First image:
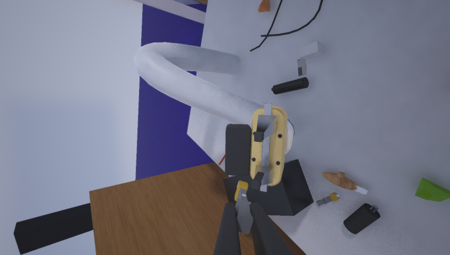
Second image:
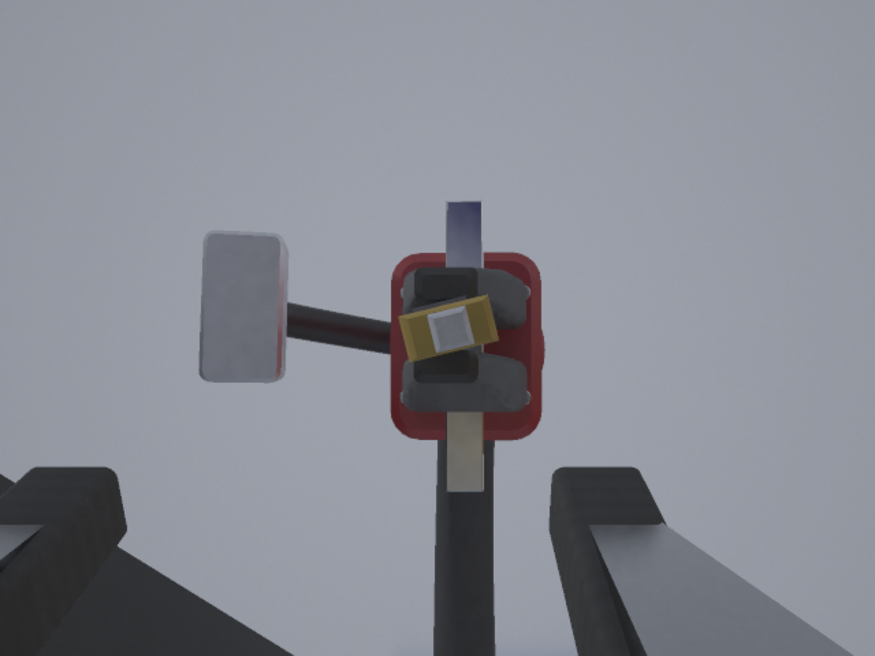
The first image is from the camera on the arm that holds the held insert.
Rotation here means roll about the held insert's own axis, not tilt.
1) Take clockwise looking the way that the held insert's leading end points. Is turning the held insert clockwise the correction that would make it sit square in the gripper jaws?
no
